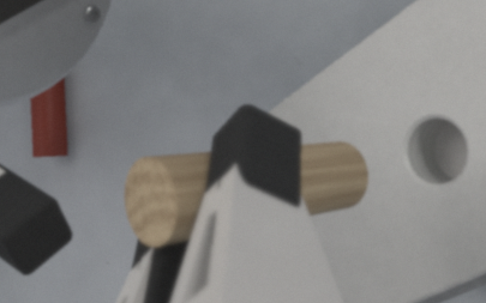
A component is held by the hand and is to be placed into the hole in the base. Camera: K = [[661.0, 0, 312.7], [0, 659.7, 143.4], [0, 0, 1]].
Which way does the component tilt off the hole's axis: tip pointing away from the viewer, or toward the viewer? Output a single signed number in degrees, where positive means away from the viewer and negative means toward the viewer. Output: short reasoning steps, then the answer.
Tip at (341, 175)
30 mm back along its center line: (205, 193)
If it were straight, that would be at (213, 186)
The difference has a component of 8.2 px away from the viewer
At about 4.89 px/mm, that's 8.2 / 4.89 = 1.7 mm
Its back end leans asin(1.7 / 30) = 3° that way, so its tip points toward the viewer
Final answer: -3
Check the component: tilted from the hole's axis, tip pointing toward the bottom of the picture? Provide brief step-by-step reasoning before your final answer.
Tip at (341, 175)
30 mm back along its center line: (205, 193)
If it were straight, that would be at (213, 186)
The difference has a component of 6.6 px toward the bottom of the picture
At about 7.17 px/mm, that's 6.6 / 7.17 = 0.9 mm
Its back end leans asin(0.9 / 30) = 2° that way, so its tip points toward the top of the picture
Final answer: No
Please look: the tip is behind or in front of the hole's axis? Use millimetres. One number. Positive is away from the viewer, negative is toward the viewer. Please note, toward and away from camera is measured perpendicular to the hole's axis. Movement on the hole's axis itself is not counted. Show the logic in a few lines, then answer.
Tip at (341, 175), hole at (434, 151)
Gap along the axis ≈ 30.1 mm
Pushed straight in, it lands at (426, 167)
Its miss has a component of 9.7 px away from the viewer
Scale that way ≈ 4.27 px/mm
Offset = 9.7 / 4.27 = 2.3 mm
Final answer: 2.3
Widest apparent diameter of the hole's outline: 67 px
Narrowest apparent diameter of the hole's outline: 59 px
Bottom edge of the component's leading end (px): (344, 208)
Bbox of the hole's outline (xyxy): [405, 118, 465, 184]
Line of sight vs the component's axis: 40°
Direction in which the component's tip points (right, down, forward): [0.66, -0.05, 0.75]
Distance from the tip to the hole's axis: 3.9 mm
